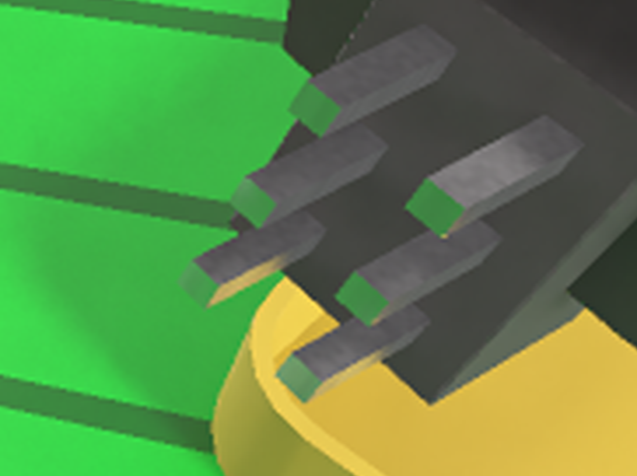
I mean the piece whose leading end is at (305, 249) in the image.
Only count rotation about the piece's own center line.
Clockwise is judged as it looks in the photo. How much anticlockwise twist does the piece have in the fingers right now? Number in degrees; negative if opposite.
+2

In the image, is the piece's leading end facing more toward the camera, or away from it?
Toward

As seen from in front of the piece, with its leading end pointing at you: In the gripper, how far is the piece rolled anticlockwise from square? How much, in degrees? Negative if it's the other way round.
+2

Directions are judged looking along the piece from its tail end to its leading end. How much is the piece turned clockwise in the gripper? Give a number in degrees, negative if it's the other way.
+2

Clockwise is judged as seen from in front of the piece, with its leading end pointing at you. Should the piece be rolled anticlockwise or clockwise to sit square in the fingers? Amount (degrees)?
2 degrees clockwise
